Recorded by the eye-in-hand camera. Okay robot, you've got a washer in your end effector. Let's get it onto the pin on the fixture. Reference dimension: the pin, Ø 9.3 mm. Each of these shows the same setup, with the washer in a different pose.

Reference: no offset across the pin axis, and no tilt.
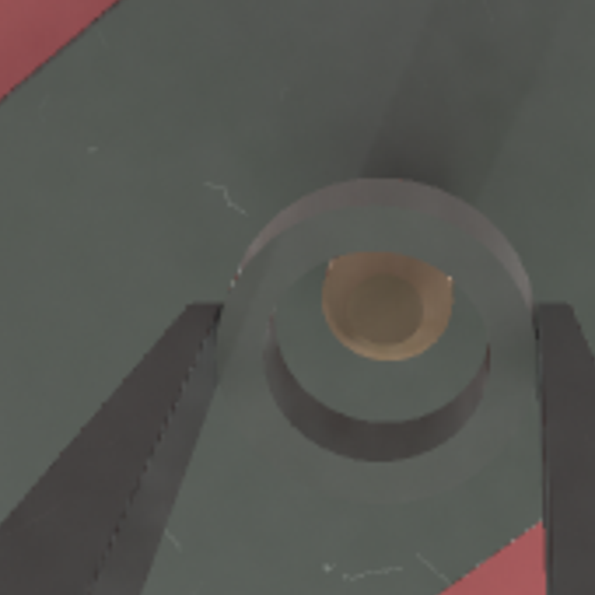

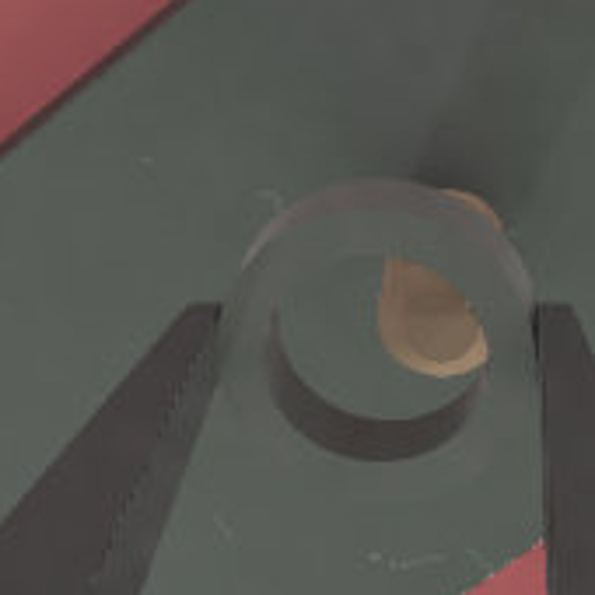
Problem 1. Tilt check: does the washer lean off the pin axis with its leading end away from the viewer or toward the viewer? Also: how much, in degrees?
1° away
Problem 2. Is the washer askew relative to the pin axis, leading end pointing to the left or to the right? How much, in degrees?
3° right
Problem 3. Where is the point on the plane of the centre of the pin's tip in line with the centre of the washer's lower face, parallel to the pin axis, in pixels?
[389, 293]

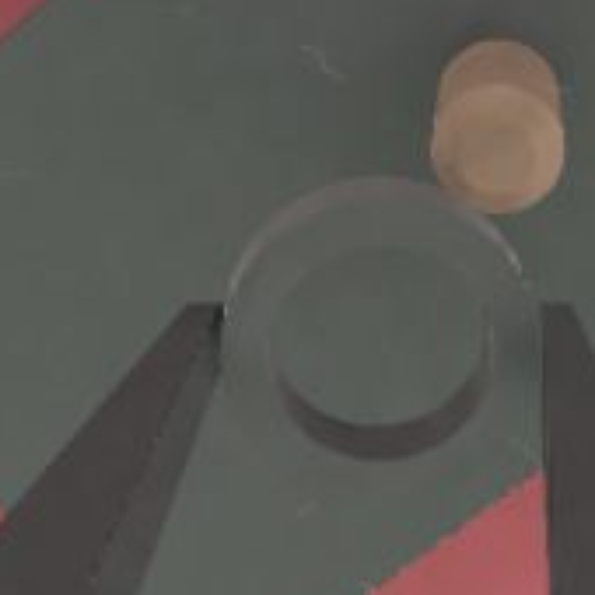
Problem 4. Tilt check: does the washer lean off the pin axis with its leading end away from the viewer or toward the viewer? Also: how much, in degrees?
4° away
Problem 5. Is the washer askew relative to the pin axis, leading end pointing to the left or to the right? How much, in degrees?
5° left
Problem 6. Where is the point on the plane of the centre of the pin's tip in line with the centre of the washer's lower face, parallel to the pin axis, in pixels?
[381, 309]

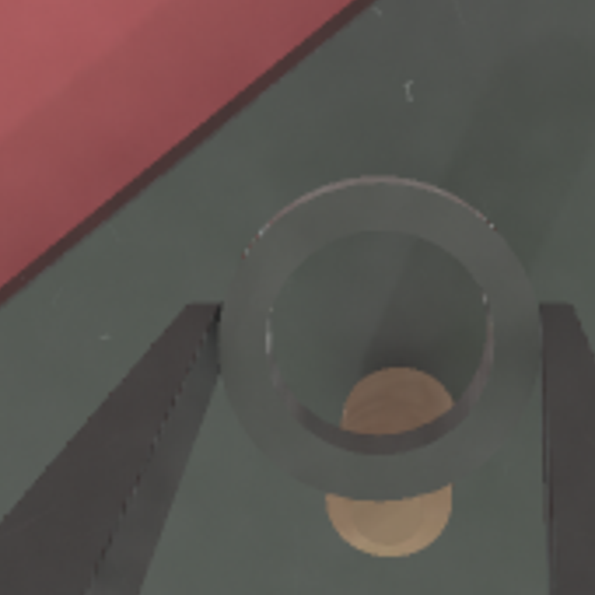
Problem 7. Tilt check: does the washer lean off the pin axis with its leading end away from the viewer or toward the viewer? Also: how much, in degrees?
13° away
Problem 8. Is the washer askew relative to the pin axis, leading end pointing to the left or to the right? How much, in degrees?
3° left
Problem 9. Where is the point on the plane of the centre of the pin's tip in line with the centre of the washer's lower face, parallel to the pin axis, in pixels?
[382, 311]

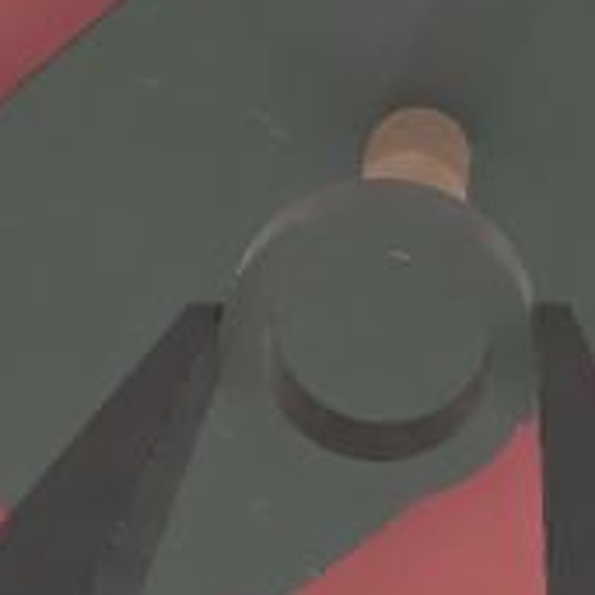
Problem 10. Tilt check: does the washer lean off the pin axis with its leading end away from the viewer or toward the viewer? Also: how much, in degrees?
0°
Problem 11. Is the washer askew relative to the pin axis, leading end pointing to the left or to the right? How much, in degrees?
0°
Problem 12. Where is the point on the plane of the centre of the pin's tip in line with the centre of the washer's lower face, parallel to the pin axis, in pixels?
[403, 211]

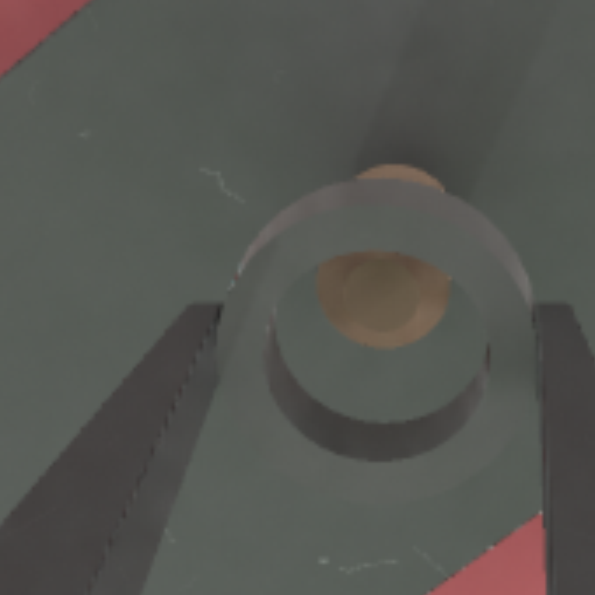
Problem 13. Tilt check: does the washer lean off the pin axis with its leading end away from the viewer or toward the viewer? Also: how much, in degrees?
0°
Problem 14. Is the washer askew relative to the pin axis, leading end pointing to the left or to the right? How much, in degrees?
0°
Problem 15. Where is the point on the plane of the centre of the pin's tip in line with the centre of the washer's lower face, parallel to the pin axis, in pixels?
[383, 320]

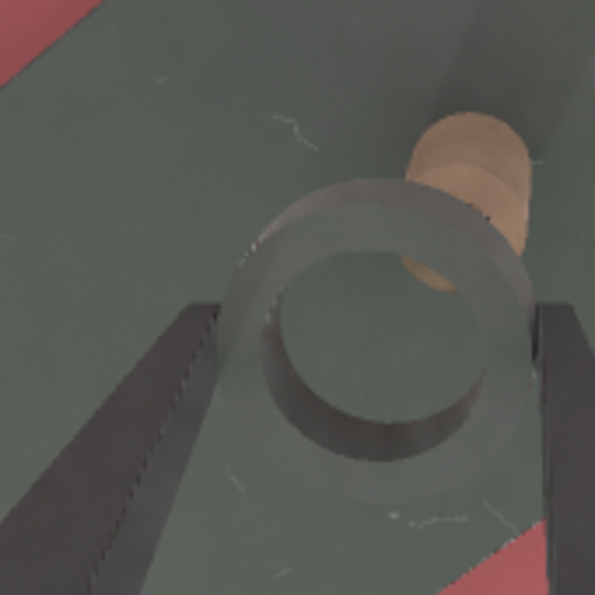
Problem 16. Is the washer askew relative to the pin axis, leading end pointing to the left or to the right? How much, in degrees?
2° right
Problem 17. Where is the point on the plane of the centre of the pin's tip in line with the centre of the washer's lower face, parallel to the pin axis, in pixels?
[388, 318]
